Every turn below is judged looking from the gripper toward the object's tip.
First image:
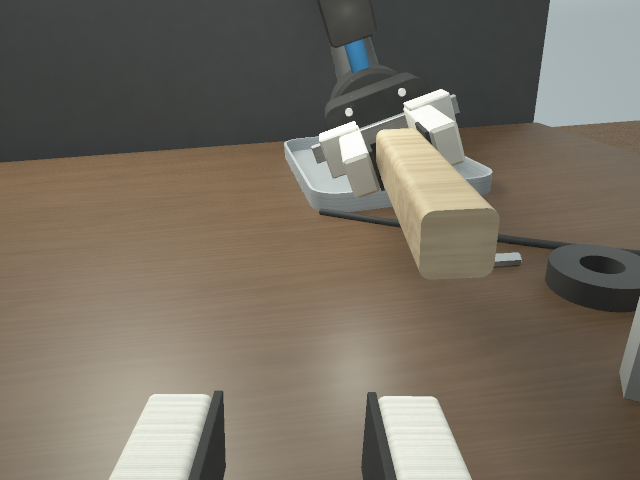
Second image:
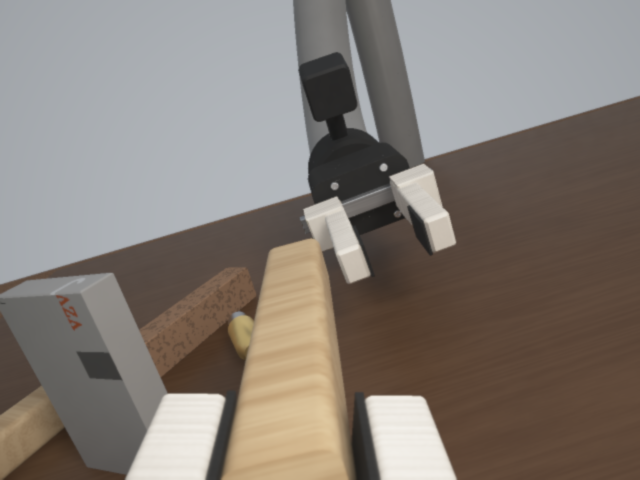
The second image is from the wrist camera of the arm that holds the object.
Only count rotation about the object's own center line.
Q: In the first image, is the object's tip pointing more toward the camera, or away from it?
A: Toward

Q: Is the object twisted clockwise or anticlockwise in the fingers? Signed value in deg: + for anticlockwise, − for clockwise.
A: 17.1

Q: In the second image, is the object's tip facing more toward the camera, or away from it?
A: Away
